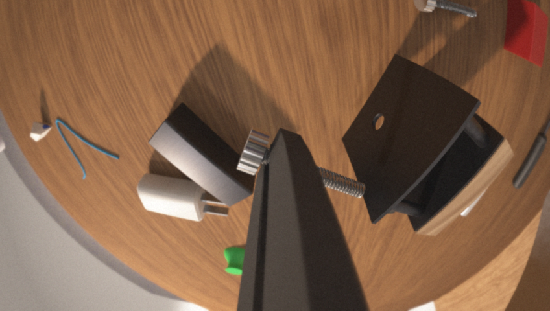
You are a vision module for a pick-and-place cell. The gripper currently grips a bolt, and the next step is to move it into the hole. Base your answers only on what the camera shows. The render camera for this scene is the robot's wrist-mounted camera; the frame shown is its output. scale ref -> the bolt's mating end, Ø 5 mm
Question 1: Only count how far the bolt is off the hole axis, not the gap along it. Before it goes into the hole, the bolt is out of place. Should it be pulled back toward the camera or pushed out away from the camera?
Pushed out

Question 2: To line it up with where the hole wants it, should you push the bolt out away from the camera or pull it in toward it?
Push out

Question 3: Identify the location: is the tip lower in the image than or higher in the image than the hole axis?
Lower

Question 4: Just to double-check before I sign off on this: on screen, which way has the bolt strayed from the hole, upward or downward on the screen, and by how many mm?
Downward, 23.7 mm

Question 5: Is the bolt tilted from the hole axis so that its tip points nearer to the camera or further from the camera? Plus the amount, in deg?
2 deg nearer

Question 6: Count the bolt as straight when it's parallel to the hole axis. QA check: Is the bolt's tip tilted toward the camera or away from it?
The tip is tilted 2° toward the camera.

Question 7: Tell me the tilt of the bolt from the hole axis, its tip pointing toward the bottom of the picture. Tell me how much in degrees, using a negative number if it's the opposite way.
1

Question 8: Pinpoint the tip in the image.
(361, 190)

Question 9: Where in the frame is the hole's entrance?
(377, 121)

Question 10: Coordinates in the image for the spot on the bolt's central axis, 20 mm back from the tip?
(305, 170)

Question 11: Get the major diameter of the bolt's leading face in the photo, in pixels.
15

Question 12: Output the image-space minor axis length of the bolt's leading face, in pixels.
9

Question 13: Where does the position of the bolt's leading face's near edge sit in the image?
(364, 193)

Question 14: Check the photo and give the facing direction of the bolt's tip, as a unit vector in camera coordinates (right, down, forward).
[0.92, 0.36, 0.18]

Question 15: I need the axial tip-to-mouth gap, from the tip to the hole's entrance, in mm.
3.5
